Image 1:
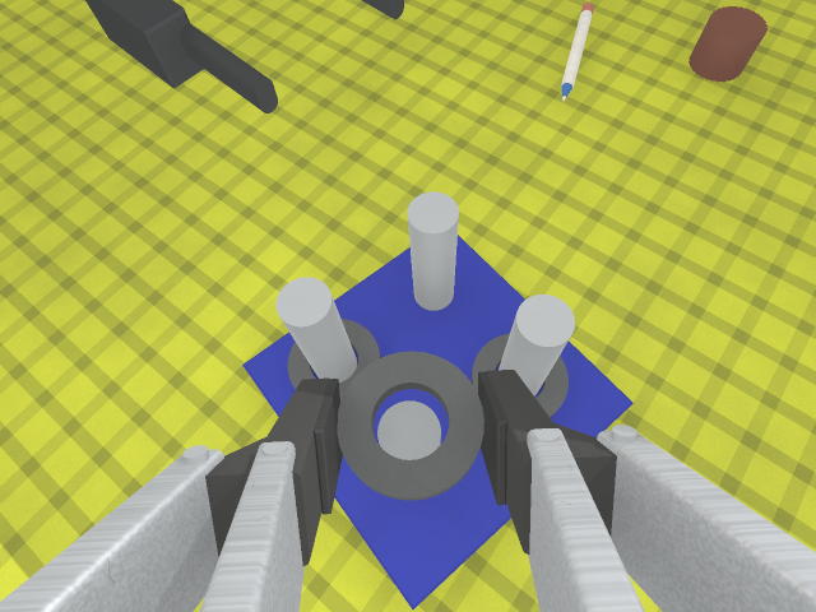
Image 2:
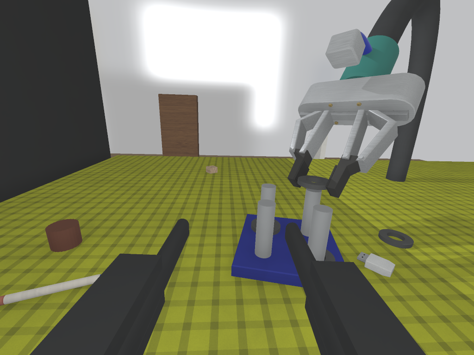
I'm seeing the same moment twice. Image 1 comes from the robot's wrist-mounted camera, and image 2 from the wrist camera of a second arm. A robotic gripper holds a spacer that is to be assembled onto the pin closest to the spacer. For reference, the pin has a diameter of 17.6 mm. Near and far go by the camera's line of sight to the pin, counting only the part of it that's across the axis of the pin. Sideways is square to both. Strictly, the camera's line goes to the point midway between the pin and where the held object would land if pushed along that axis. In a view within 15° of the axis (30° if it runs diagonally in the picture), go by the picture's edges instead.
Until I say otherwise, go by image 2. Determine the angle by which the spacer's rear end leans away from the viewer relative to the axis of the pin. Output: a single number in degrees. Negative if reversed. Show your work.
If it were straight, the spacer would be seen about 73° from end-on
It's seen about 73° from end-on
Its rear end leans 73 - 73 = 0°
Answer: 0
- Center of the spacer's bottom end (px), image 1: (411, 425)
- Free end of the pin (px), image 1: (409, 431)
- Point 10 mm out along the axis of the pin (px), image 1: (407, 423)
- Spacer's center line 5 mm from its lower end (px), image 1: (410, 420)
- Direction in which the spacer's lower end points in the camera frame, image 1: [0.04, 0.45, 0.89]
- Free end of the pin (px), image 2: (313, 189)
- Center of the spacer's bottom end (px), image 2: (313, 184)
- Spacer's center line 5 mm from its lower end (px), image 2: (314, 180)
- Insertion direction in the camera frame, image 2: [-0.03, 0.96, 0.29]
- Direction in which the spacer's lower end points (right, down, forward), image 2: [-0.03, 0.96, 0.29]
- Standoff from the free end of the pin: 6.2 mm
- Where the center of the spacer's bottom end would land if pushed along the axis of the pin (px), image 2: (313, 189)
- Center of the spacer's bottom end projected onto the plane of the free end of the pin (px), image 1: (412, 430)
